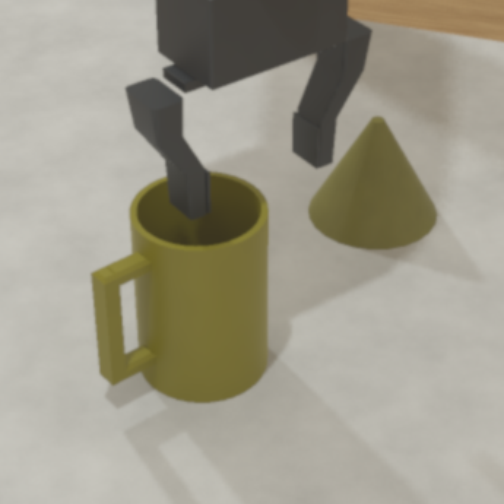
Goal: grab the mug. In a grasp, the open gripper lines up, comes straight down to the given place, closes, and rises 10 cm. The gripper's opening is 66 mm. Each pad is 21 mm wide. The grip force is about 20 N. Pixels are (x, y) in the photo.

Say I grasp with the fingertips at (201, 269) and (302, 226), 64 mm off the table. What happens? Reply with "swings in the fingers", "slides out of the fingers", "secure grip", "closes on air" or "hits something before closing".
secure grip
